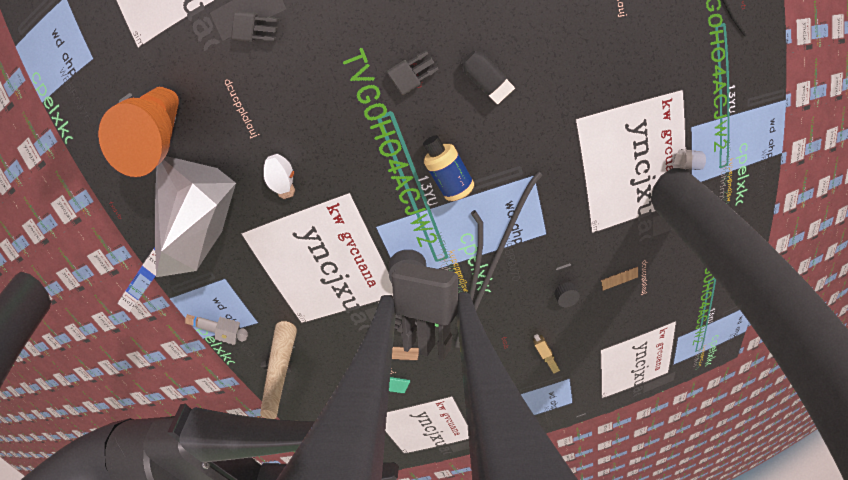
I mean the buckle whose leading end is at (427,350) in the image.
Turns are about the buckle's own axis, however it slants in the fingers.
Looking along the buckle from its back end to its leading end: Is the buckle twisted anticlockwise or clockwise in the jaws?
Clockwise

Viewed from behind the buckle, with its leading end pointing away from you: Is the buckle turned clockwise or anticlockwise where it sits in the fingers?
Clockwise
